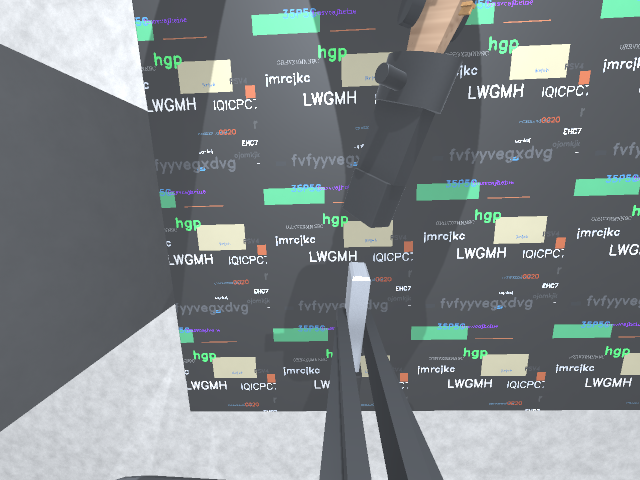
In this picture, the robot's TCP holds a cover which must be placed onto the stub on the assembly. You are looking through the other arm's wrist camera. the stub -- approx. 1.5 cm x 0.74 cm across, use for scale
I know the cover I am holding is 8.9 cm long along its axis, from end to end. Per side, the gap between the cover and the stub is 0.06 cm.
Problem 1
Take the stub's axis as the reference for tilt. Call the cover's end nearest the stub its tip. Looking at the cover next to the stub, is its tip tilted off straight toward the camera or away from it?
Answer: Its tip is tilted off away from the camera.
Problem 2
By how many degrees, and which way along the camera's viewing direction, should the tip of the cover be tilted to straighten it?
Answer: 3° toward the camera
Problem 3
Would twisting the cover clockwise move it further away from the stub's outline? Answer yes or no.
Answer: No
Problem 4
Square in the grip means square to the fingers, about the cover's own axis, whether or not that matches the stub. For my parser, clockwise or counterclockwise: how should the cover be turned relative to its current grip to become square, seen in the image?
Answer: clockwise
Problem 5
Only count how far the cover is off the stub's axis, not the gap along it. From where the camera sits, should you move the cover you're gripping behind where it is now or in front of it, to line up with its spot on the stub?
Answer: In front
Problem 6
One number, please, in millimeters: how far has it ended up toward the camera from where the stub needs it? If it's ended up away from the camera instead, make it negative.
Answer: -14.3 mm
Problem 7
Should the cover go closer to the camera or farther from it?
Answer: Closer
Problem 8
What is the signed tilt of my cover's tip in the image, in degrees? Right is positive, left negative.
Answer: -13°
